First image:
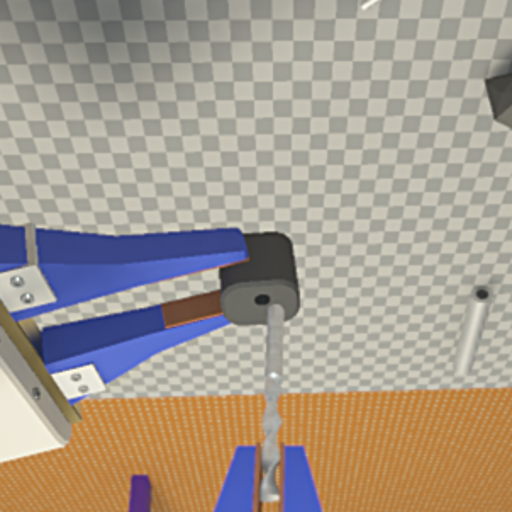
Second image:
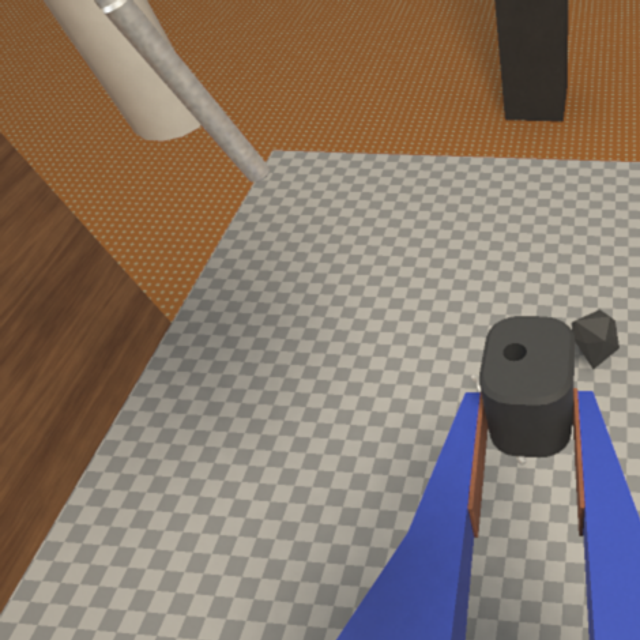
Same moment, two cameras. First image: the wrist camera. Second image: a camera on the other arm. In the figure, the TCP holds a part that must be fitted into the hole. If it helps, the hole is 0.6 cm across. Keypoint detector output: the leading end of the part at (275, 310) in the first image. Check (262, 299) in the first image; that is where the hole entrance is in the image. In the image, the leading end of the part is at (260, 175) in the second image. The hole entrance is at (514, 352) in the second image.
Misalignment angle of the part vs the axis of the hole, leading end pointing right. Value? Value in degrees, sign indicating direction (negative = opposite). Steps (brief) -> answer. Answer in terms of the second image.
Leading end at (260, 175)
20 mm back along its center line: (172, 70)
If it were straight, that would be at (205, 60)
The difference has a component of 36.2 px left
At about 6.76 px/mm, that's 36.2 / 6.76 = 5.4 mm
Its back end leans asin(5.4 / 20) = 16° that way, so its leading end points right
Answer: +16
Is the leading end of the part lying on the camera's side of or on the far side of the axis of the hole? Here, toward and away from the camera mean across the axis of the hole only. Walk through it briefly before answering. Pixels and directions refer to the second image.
The second image: leading end at (260, 175), hole at (514, 352)
The first image: leading end at (275, 310), hole at (262, 299)
Let g be the gap along the axis, d the offset away from the second image's camera, and s the offset to the right in the second image
s ≈ -40.6 mm
In the second image it looks 37.7 mm out along the axis: 0.66 g + 0.73 d + 0.17 s = 37.7
In the first image it looks 3.1 mm out along the axis: 0.74 g - 0.25 d + 0.63 s = 3.1
Solving: g = 45.5 mm, d = 20.0 mm
Answer: far side
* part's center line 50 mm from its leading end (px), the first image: (271, 440)
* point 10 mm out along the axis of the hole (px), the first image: (264, 321)
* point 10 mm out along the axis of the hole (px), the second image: (511, 323)
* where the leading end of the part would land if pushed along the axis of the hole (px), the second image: (339, 340)
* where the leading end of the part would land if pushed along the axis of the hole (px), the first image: (262, 195)
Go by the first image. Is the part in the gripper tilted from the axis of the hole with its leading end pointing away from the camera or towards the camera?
away
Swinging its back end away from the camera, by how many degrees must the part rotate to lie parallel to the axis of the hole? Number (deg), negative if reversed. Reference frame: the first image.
+15
